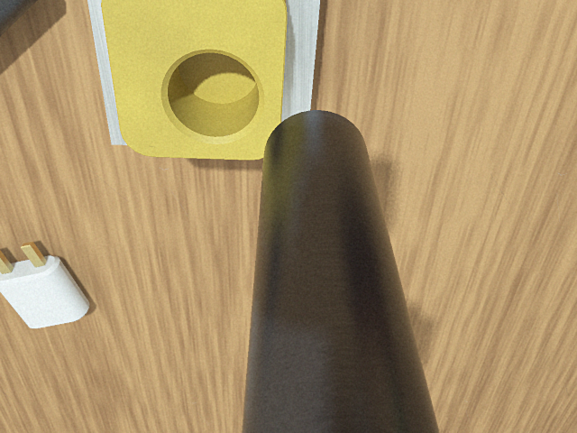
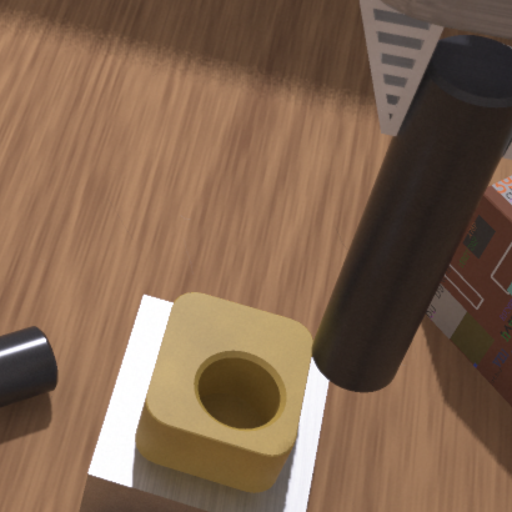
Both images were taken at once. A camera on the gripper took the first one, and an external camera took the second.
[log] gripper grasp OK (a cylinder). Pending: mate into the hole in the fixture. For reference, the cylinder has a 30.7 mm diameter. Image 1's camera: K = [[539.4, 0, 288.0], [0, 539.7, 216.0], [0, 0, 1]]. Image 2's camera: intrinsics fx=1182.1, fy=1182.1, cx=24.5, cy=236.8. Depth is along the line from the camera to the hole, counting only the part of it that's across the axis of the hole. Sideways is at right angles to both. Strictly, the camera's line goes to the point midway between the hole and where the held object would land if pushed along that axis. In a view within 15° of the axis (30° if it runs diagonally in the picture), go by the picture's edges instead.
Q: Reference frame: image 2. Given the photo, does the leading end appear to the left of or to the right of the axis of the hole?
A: Right
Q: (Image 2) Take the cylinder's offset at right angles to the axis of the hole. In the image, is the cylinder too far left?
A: No
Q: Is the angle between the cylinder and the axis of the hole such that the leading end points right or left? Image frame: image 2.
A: Right
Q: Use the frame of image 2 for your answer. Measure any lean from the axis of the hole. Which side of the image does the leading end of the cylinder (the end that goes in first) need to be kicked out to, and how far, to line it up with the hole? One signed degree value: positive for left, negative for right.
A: 2°
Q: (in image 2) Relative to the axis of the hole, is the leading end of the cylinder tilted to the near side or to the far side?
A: Near side
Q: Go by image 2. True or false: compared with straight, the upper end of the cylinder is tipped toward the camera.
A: False
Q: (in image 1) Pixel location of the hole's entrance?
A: (213, 99)
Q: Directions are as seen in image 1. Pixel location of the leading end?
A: (315, 155)
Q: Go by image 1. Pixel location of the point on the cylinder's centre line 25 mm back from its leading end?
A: (318, 200)
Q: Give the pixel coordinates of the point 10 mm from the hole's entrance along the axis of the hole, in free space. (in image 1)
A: (210, 112)
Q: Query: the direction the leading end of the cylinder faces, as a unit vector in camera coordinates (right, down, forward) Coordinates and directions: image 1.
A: [0.00, -0.57, 0.82]
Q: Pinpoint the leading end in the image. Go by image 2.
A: (353, 360)
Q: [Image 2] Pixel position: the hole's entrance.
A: (240, 389)
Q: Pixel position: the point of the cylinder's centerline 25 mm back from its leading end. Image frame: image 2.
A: (371, 317)
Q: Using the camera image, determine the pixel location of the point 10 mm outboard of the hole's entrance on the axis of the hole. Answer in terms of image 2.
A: (245, 376)
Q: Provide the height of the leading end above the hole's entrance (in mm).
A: 37
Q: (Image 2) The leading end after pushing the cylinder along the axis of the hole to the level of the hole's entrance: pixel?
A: (325, 412)
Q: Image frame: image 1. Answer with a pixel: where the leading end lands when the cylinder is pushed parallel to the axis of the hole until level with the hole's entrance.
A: (307, 99)
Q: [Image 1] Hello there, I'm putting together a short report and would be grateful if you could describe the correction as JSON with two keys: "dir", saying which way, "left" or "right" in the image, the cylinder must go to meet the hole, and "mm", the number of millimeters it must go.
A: {"dir": "left", "mm": 33}
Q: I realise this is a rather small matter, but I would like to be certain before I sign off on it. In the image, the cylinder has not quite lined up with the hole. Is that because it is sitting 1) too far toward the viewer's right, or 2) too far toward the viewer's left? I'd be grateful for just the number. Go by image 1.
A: 1
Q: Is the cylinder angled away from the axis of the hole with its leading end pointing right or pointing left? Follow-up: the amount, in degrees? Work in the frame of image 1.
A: 2° right
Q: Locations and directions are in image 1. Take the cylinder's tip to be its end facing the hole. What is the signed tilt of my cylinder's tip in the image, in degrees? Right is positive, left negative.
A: 2°
